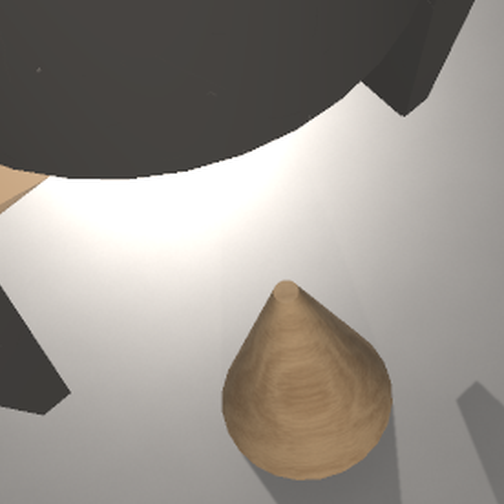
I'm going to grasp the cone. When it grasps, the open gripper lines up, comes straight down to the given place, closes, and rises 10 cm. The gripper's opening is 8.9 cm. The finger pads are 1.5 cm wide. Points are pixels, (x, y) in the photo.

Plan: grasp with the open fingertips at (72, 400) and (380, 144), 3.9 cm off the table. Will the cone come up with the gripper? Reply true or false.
false
